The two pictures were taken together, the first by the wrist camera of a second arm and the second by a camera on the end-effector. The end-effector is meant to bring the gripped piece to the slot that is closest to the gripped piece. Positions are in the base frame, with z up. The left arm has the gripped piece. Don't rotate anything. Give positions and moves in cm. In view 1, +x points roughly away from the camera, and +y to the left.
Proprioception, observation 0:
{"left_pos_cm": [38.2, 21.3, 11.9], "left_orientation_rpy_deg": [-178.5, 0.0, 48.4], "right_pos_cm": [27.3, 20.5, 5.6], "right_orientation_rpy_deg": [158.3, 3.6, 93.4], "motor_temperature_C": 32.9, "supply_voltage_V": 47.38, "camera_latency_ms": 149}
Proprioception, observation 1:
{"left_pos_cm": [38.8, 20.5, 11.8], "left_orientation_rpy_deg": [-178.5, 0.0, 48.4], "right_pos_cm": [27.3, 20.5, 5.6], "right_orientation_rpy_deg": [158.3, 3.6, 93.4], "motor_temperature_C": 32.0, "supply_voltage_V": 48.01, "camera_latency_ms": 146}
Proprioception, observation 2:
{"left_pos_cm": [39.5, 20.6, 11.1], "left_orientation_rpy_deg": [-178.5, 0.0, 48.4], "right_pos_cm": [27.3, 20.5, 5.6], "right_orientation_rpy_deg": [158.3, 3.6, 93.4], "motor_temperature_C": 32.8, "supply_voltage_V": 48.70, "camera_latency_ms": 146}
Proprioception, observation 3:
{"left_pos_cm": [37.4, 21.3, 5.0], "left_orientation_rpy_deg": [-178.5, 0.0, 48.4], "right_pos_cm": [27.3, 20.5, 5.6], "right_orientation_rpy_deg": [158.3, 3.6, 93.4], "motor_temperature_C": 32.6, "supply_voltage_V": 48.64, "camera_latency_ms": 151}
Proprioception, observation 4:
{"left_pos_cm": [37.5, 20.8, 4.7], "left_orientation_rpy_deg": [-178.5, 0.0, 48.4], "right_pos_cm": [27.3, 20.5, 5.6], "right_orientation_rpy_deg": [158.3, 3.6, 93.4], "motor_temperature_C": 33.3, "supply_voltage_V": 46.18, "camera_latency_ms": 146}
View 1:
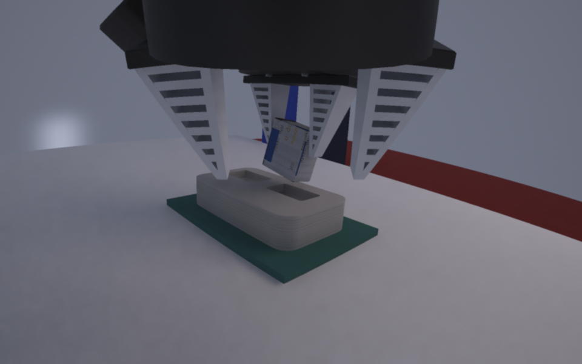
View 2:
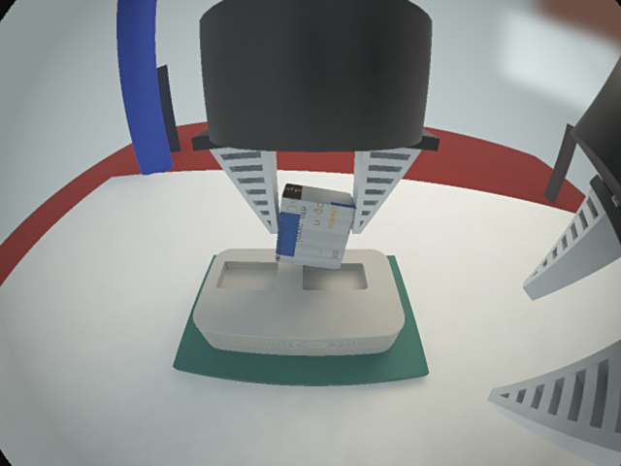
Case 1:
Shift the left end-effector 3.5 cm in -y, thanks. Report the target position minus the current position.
[0.0, -3.5, 0.0]
